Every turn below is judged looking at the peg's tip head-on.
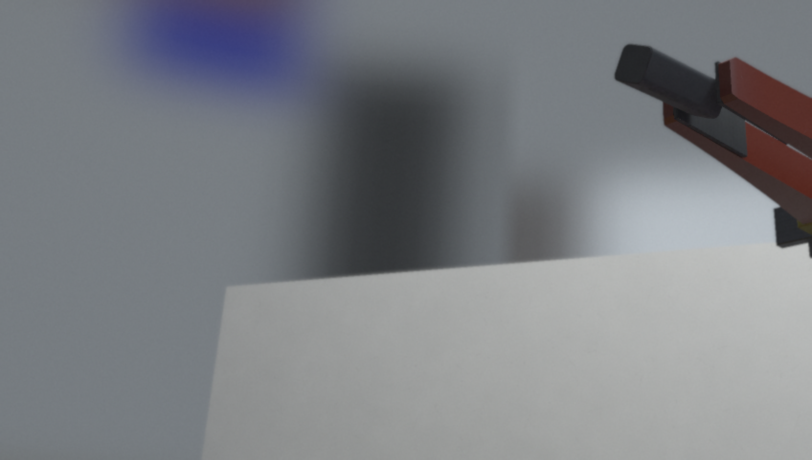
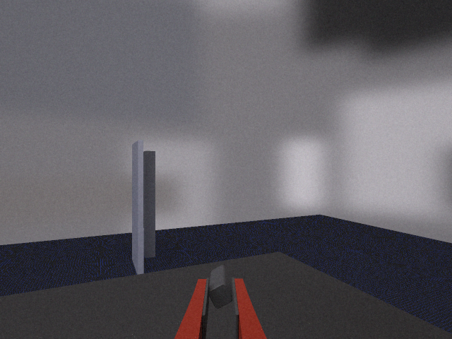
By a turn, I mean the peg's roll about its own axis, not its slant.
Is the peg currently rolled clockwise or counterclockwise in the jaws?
Clockwise
